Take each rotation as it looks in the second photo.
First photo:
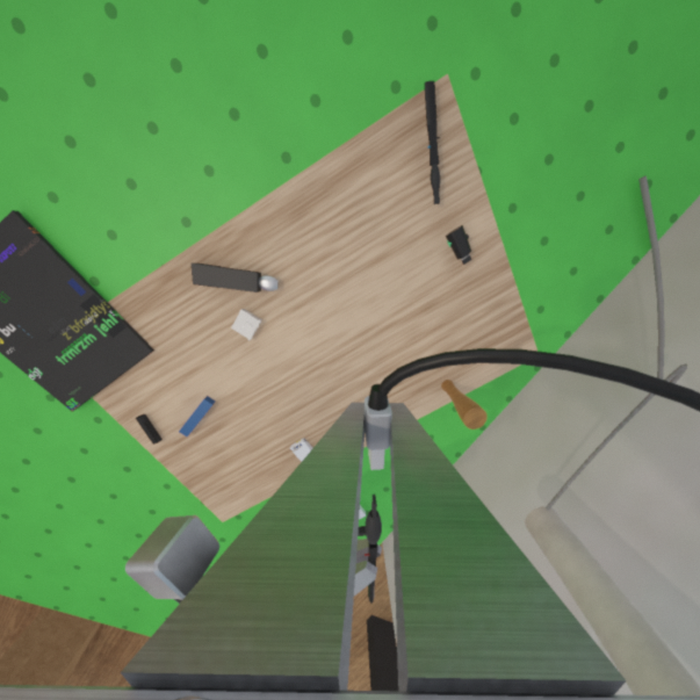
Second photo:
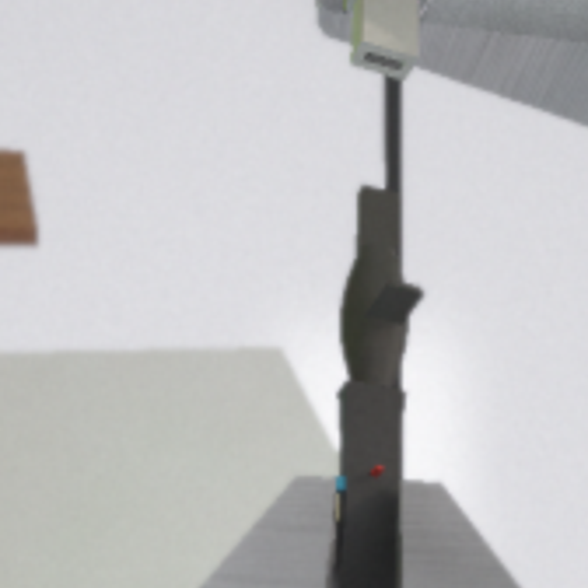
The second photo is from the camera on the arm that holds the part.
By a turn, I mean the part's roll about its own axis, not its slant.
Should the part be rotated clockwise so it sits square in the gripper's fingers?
No
